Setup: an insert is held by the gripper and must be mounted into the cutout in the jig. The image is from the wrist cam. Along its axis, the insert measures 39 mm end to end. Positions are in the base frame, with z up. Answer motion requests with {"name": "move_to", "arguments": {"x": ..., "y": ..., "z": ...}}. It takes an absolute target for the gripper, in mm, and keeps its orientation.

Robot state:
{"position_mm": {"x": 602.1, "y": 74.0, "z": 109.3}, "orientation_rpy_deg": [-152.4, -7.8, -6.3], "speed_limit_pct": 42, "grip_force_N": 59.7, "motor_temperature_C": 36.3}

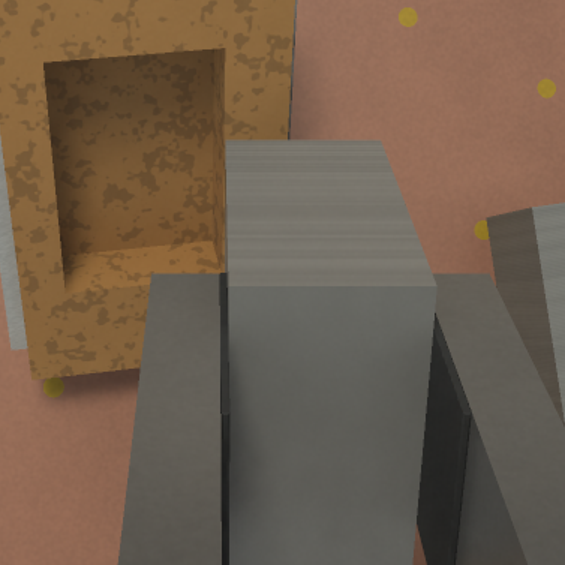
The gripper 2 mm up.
{"name": "move_to", "arguments": {"x": 602.1, "y": 74.0, "z": 111.3}}
